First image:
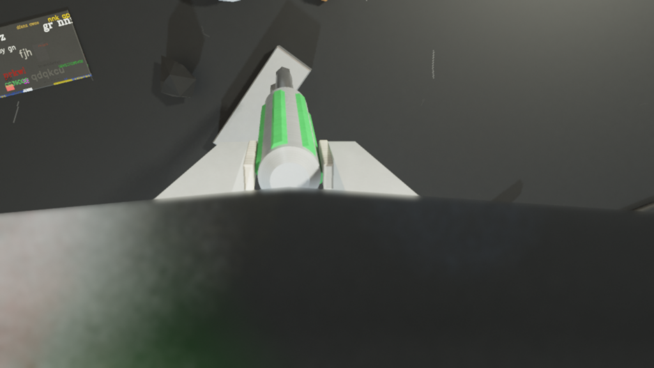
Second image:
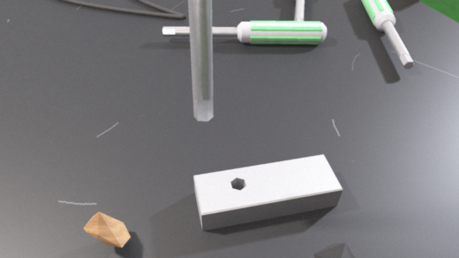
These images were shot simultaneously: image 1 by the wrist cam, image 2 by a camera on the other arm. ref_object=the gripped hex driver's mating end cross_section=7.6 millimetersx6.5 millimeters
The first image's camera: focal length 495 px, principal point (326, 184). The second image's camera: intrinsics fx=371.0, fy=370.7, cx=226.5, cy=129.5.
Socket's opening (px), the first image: (276, 89)
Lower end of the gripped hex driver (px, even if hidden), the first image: (283, 74)
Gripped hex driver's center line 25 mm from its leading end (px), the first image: (284, 85)
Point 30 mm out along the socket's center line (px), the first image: (270, 96)
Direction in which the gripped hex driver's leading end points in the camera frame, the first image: [-0.09, -0.40, 0.91]
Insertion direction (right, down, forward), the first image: [0.01, -0.30, 0.95]
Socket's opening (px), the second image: (238, 183)
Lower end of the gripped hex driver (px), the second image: (203, 117)
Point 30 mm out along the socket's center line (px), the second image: (240, 140)
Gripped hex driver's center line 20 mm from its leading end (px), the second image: (202, 70)
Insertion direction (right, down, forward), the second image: [-0.01, 0.72, 0.69]
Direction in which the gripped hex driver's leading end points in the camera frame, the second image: [-0.01, 0.82, 0.57]
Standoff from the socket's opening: 46.0 mm
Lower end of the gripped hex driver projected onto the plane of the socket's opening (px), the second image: (207, 189)
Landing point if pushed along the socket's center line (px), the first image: (291, 67)
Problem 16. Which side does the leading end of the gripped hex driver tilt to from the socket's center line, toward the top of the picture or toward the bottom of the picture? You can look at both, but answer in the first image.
Up
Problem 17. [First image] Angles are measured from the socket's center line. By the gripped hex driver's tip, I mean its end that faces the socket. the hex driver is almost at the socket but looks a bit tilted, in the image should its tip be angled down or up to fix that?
its tip should be angled down.
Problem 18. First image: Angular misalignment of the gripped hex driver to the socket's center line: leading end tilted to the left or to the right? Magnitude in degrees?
6° left
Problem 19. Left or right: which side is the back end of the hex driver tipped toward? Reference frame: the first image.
Right
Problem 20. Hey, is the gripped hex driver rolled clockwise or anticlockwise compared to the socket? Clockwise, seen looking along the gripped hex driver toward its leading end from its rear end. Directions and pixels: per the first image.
Anticlockwise
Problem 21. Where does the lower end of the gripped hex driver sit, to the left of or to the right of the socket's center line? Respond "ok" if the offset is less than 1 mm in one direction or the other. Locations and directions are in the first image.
Right
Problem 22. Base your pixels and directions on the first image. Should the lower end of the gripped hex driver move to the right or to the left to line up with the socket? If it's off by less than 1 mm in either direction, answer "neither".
Left
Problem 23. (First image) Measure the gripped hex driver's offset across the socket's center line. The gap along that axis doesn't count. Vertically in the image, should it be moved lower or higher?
Lower
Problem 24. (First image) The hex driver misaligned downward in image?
No
